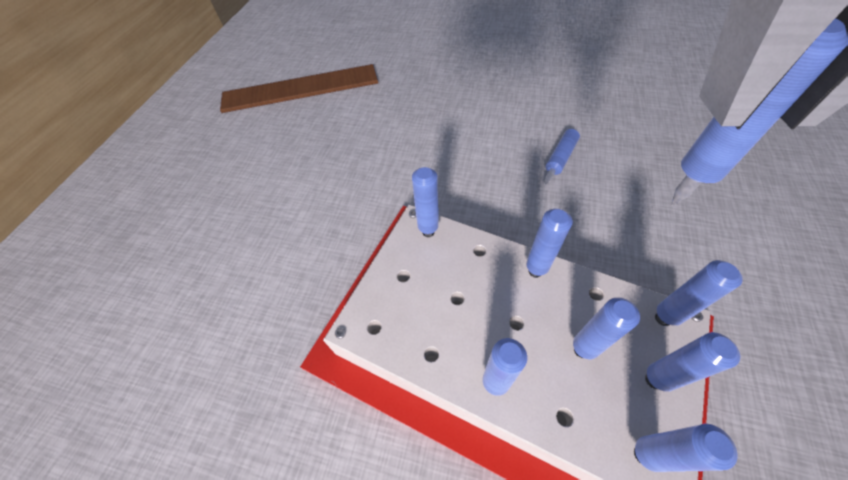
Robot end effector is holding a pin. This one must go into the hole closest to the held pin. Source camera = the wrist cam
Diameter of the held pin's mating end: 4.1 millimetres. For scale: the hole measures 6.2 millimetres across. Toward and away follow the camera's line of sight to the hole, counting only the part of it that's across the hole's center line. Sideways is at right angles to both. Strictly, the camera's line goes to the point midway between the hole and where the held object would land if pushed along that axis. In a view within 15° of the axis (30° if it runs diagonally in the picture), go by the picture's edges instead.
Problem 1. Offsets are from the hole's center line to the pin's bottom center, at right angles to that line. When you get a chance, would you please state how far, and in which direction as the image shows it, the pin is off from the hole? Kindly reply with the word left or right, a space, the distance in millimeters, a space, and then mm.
right 0.7 mm

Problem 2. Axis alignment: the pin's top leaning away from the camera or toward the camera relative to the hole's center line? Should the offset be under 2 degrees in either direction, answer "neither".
neither

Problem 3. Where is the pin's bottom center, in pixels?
x=672, y=205

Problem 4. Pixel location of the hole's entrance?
x=596, y=294

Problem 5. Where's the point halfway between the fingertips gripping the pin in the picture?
x=751, y=114

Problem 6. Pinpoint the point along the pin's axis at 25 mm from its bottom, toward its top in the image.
x=725, y=140

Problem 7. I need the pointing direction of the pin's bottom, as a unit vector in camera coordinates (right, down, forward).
[0.05, 0.54, 0.84]

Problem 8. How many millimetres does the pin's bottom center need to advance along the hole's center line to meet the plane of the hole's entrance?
63.5 mm

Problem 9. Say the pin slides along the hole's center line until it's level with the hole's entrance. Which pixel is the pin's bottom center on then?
x=598, y=294

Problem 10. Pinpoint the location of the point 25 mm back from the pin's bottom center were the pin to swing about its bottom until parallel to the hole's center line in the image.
x=725, y=140
